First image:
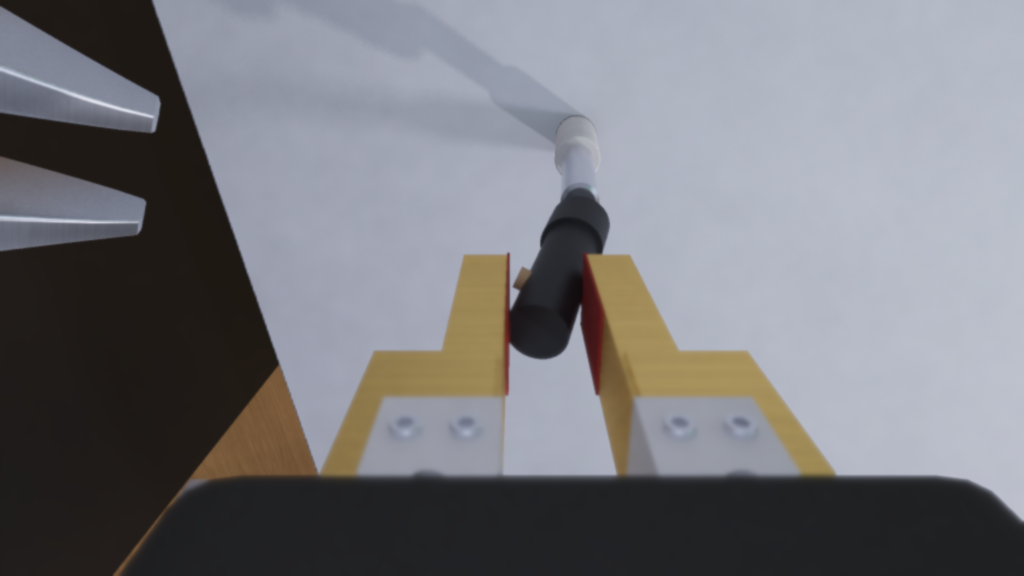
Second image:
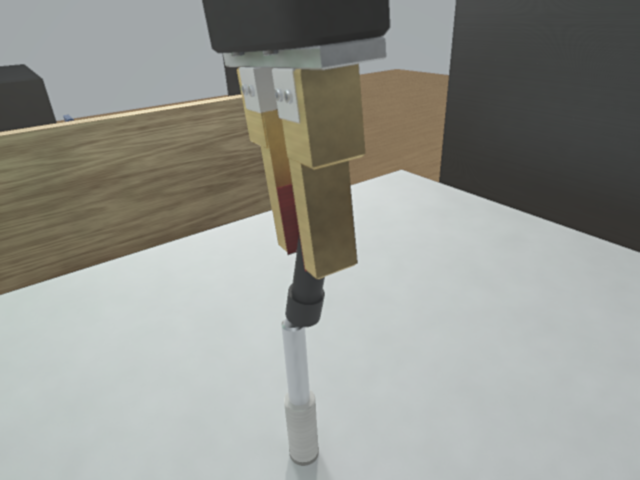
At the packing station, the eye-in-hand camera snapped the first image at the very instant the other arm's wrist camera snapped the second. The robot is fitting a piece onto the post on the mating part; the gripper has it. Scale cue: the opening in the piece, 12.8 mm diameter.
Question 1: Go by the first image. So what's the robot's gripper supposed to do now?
Tilt the piece's tail end 11.0° right and 5.1° closer to the camera, pivoting on its leading end. Move the piece 6 mm closer to the camera. Then slide it straight on.
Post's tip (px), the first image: [580, 202]
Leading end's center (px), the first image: [580, 223]
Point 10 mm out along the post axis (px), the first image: [580, 213]
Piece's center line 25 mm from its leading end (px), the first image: [564, 263]
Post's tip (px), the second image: [292, 321]
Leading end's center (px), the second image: [302, 314]
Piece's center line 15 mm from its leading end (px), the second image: [306, 292]
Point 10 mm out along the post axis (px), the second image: [291, 305]
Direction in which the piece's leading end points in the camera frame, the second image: [-0.14, 0.81, 0.56]
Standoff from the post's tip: 2 mm
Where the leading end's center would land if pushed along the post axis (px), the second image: [303, 317]
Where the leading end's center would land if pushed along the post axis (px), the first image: [580, 221]

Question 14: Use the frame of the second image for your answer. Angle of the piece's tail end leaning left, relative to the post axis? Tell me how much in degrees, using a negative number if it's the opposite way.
-9.6

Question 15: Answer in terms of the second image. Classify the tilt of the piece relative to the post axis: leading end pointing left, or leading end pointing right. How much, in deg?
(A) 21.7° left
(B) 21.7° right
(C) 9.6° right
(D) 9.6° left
D
